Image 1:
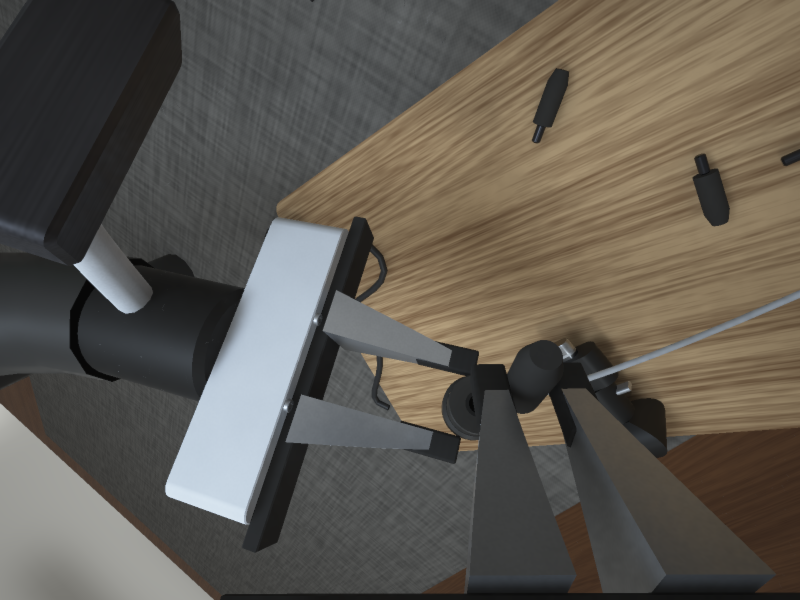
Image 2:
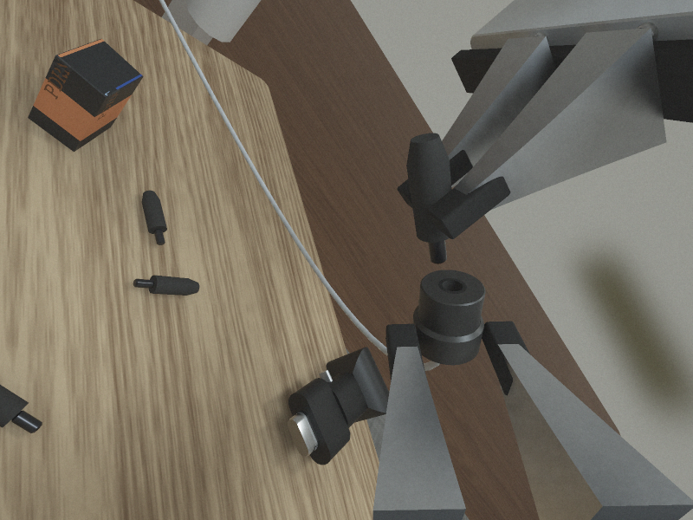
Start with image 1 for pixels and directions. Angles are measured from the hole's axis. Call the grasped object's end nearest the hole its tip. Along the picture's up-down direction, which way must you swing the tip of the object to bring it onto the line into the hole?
Upward
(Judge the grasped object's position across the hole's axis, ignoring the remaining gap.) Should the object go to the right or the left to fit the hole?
It should go to the left.
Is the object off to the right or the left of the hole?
It's off to the right.
